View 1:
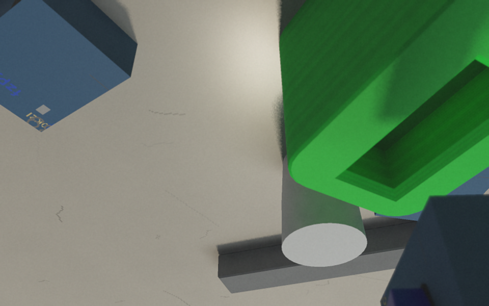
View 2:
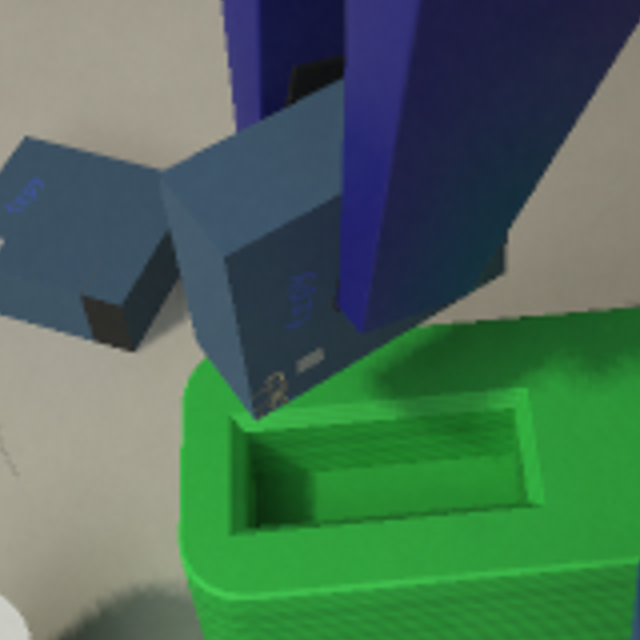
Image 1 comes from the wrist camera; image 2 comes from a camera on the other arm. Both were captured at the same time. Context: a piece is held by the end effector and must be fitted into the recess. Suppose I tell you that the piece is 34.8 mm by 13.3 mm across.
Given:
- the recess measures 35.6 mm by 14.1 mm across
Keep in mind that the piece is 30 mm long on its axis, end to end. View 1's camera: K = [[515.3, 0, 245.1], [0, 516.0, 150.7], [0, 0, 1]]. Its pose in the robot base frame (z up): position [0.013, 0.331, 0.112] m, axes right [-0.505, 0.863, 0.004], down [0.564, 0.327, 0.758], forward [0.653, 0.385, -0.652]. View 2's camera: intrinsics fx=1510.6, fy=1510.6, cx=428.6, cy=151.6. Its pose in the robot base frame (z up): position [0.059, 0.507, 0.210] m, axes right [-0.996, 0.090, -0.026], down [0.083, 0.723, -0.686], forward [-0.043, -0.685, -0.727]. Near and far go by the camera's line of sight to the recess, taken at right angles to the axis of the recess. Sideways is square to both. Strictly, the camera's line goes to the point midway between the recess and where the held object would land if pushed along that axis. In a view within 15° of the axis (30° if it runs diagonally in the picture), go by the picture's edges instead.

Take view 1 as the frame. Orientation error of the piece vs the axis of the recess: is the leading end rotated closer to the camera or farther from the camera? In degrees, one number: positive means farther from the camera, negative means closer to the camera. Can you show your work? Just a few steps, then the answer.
If it were straight, the piece would be seen about 63° from end-on
It's seen about 64° from end-on
Its back end leans 64 - 63 = 1° farther from the camera, so its leading end points closer to the camera
So: -1

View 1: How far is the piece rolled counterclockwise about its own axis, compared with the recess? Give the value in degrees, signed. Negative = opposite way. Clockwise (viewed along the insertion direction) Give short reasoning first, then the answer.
Across its leading end, its midline runs from [400, 256] to [480, 254]
Matched to the recess, that would run from [411, 246] to [468, 264]
So it's rolled about 30° counterclockwise
So: 30

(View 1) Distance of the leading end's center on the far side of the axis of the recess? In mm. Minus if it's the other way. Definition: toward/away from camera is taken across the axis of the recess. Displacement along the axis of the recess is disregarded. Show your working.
View 1: leading end at [440, 255], recess at [431, 139]
View 2: leading end at [353, 306], recess at [383, 458]
Let g be the gap along the axis, d the offset away from view 1's camera, and s the offset to the right in view 1
s ≈ -4.1 mm
In view 1 it looks 18.8 mm out along the axis: 0.78 g + 0.63 d + 0.02 s = 18.8
In view 2 it looks 17.7 mm out along the axis: 0.53 g - 0.69 d - 0.49 s = 17.7
Solving: g = 26.3 mm, d = -2.6 mm
So: -2.6
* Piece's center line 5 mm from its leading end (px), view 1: [449, 283]
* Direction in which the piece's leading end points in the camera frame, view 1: [-0.03, -0.76, 0.65]
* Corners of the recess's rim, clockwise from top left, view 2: [243, 424], [514, 400], [529, 494], [244, 520]
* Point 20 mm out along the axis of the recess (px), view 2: [375, 367]
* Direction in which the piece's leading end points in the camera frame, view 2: [0.02, 0.67, 0.74]
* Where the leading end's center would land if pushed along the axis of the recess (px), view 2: [366, 430]
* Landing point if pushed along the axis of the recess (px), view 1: [407, 137]

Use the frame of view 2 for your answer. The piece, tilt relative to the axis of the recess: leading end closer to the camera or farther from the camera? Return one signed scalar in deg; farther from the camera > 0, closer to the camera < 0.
2

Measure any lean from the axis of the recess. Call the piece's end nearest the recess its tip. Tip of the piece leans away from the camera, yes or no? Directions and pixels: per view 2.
Yes
